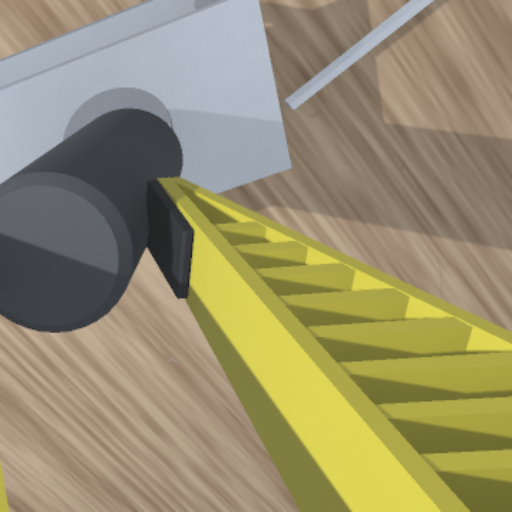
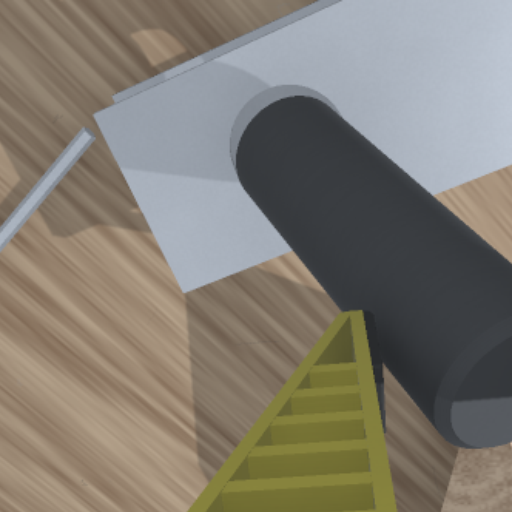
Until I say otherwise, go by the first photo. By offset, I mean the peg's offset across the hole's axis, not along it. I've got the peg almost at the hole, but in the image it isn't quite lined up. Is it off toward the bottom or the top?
bottom
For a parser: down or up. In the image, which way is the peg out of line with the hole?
down
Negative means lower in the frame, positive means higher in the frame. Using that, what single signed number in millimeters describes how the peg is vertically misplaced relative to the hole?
-1.5 mm
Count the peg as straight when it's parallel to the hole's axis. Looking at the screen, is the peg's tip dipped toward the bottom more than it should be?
Yes
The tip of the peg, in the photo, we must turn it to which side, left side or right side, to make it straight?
left
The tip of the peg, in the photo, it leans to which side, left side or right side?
right
